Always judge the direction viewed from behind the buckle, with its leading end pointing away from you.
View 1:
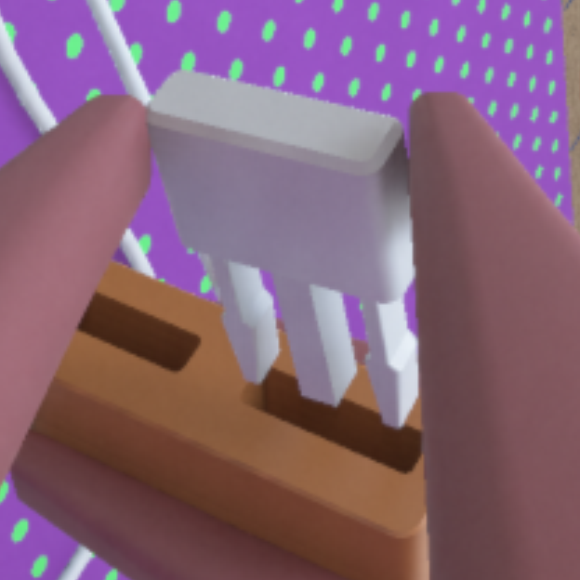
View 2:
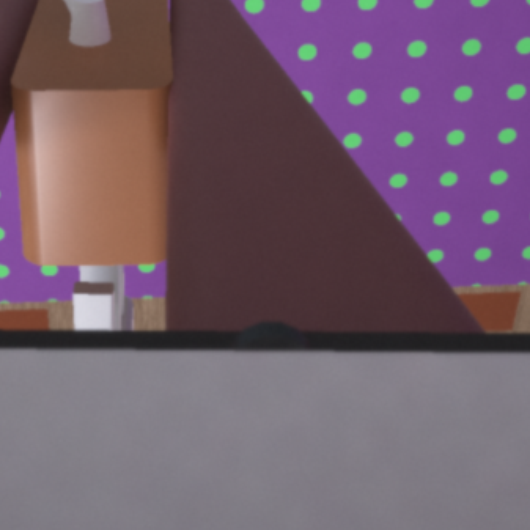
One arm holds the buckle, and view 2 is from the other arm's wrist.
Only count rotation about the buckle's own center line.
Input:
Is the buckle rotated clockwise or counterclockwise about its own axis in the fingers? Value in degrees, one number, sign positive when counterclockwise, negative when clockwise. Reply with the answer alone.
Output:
-24.9
